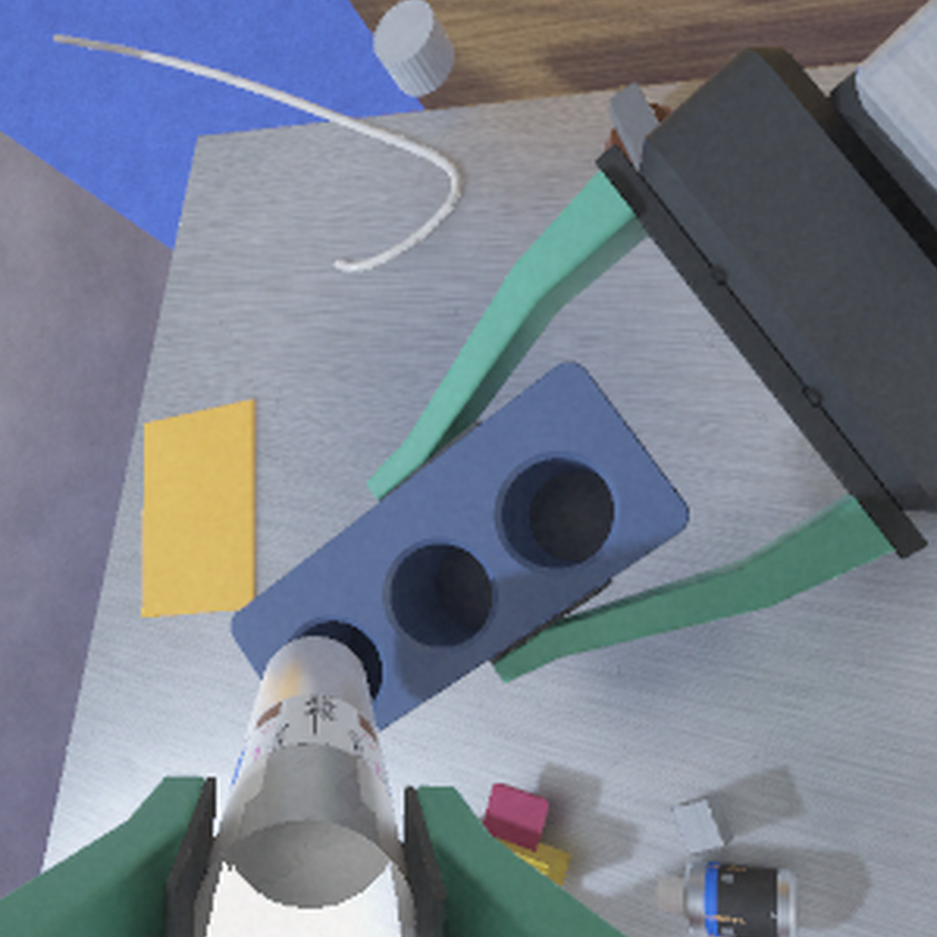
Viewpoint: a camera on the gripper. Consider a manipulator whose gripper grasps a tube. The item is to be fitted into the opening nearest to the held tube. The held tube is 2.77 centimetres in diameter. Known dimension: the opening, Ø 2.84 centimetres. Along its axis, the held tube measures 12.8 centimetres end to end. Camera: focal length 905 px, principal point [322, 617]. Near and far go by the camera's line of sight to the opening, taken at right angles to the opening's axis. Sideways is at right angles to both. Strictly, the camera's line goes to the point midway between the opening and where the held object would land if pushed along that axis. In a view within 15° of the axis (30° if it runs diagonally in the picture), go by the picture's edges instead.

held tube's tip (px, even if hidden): [314, 687]
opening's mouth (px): [333, 671]
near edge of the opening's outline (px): [376, 651]
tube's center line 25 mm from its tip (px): [313, 711]
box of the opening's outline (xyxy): [286, 621, 381, 720]
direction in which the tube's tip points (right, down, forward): [0.00, -0.15, 0.99]
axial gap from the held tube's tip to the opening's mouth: 18 mm
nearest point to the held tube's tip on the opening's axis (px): [309, 681]
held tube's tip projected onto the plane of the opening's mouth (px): [337, 676]
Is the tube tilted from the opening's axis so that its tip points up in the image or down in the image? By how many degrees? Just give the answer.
12° up
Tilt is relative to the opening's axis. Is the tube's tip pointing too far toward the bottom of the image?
No
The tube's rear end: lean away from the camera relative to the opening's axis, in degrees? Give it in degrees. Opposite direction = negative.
-17
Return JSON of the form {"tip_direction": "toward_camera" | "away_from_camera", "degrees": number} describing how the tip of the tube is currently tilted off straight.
{"tip_direction": "away_from_camera", "degrees": 17}
